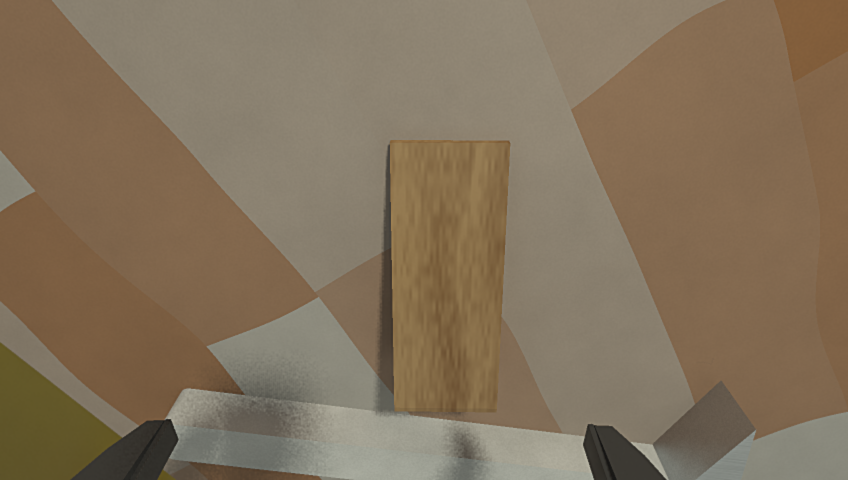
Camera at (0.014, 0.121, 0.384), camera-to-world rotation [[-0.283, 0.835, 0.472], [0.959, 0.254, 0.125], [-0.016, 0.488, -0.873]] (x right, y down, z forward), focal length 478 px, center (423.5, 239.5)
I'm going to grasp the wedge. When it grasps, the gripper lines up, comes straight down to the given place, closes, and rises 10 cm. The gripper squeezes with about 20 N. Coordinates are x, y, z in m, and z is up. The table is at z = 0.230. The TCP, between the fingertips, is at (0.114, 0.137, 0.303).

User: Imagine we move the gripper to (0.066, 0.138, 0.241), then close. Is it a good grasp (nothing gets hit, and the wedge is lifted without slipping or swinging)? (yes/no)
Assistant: no

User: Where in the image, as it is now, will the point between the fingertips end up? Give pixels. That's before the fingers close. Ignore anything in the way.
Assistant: (437, 171)

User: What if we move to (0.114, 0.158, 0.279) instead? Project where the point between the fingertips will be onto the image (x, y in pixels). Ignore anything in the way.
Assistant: (454, 378)

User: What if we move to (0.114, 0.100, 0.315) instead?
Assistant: (212, 442)

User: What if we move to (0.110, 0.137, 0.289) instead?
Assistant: (387, 379)

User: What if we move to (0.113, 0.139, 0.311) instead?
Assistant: (385, 458)

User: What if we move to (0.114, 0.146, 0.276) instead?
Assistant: (414, 363)

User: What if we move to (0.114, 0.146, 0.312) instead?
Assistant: (413, 471)
